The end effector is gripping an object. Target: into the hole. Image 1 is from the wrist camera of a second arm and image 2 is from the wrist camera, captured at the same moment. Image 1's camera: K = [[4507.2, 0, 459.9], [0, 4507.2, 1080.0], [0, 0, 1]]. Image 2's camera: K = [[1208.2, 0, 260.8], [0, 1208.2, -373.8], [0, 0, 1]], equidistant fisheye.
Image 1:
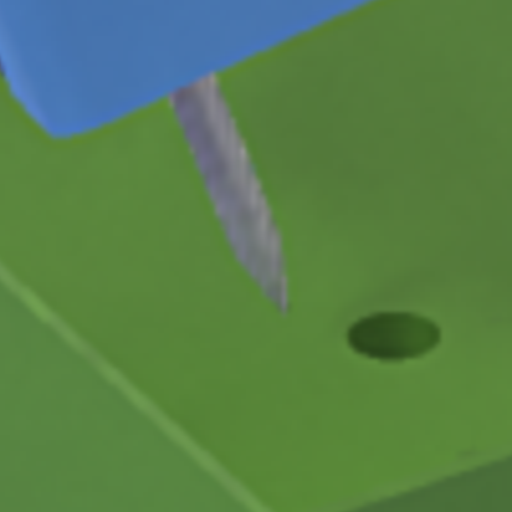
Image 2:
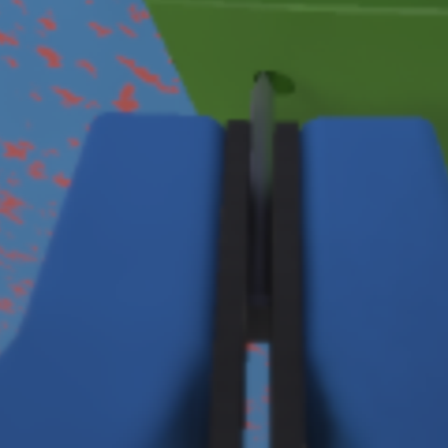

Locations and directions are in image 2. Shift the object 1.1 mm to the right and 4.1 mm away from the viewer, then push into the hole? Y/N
No. Tilt the object's tail end 11° to the left and 19° away from the viewer, pivoting on its tip. Then make that move, and push it straight in.
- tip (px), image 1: [285, 312]
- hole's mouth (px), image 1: [393, 336]
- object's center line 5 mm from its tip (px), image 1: [235, 191]
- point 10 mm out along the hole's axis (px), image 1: [387, 94]
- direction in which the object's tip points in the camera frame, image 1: [0.35, 0.80, 0.48]
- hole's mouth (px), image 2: [274, 83]
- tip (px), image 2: [263, 72]
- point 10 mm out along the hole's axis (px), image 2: [241, 181]
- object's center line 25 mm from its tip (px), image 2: [259, 310]
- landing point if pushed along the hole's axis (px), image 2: [269, 53]
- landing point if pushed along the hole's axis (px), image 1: [287, 360]
